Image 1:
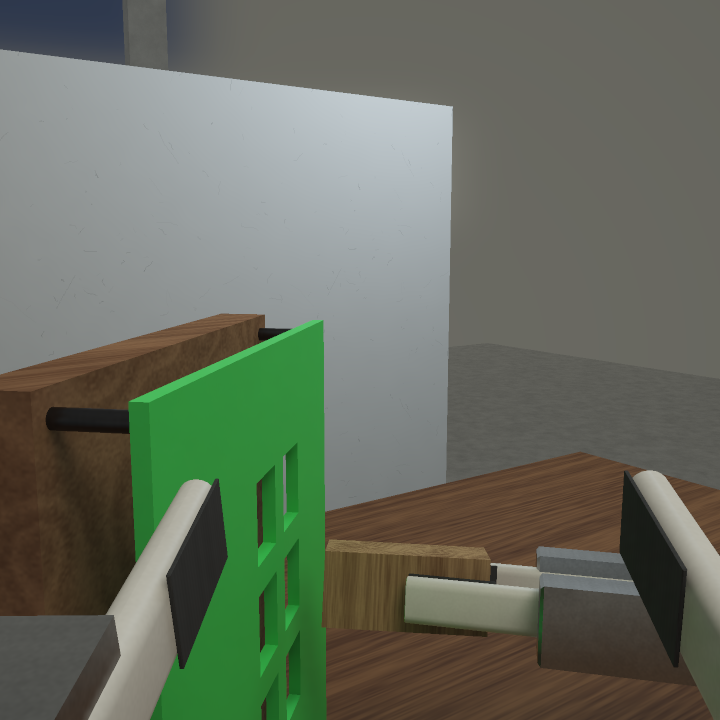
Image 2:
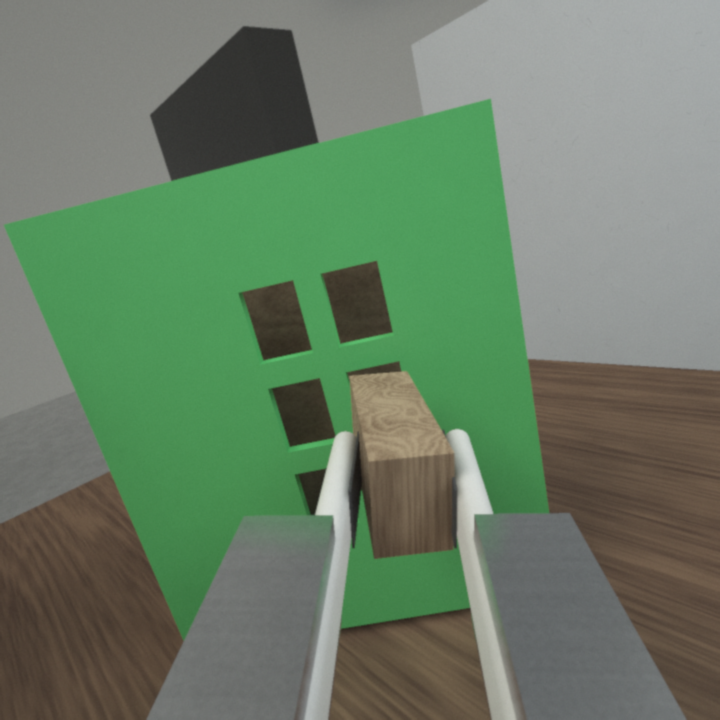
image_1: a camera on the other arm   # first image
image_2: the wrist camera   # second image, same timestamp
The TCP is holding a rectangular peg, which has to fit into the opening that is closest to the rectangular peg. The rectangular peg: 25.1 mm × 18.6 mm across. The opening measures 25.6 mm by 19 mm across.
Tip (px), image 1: (325, 581)
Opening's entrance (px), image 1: (292, 583)
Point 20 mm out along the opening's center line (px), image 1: (349, 587)
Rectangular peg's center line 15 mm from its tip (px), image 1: (369, 584)
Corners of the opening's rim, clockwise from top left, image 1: (298, 537), (299, 605), (285, 631), (284, 559)
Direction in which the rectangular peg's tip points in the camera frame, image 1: [-1.00, -0.05, 0.03]
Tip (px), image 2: (379, 409)
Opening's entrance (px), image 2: (380, 400)
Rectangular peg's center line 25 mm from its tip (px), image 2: (392, 445)
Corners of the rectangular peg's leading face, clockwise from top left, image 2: (349, 375), (406, 371), (408, 441), (353, 446)
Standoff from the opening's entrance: 11.7 mm
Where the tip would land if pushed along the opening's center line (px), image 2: (379, 396)
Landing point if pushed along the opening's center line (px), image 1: (292, 579)
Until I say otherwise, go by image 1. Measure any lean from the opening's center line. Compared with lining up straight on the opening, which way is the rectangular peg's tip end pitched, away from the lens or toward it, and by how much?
Toward the lens, 8°
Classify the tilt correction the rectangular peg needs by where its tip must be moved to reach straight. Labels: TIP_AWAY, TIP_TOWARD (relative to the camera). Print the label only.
TIP_AWAY
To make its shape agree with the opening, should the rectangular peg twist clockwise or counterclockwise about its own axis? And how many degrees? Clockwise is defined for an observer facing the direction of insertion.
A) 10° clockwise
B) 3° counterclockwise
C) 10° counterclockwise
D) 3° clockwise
C
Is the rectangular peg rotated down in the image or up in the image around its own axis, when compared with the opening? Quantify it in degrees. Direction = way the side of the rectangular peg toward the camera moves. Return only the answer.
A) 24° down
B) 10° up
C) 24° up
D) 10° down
B
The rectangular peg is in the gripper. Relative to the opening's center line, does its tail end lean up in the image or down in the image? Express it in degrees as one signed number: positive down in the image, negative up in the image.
-1
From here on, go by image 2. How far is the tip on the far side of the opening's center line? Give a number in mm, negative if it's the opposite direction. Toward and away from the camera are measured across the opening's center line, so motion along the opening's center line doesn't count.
-1.4
